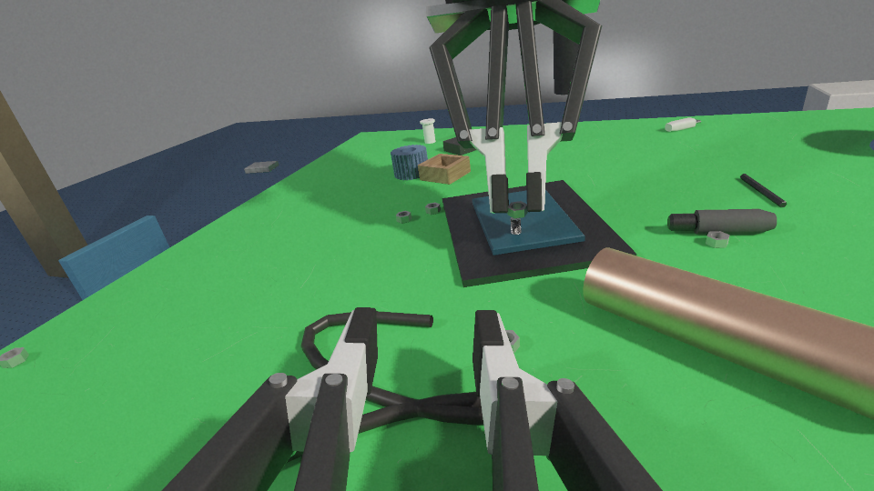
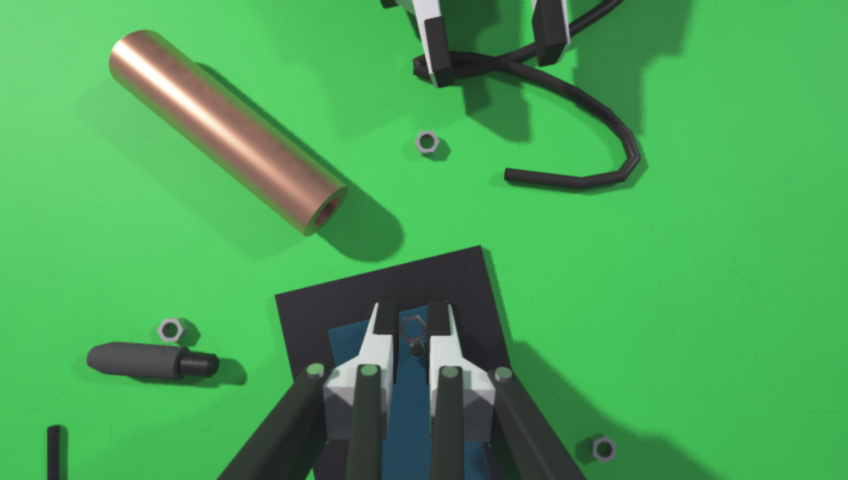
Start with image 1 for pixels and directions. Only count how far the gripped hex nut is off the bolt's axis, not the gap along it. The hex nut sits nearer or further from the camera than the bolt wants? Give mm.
Nearer, 9.6 mm.

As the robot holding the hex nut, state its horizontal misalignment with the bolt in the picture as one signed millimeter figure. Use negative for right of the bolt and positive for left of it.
-1.5 mm

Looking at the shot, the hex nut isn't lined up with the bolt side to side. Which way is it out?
Right

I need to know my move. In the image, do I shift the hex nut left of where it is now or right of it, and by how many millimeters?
Left of it, 1.5 mm

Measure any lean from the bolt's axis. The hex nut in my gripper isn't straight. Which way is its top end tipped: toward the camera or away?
Toward the camera.

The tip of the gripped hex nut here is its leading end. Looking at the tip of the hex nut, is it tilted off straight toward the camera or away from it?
Away
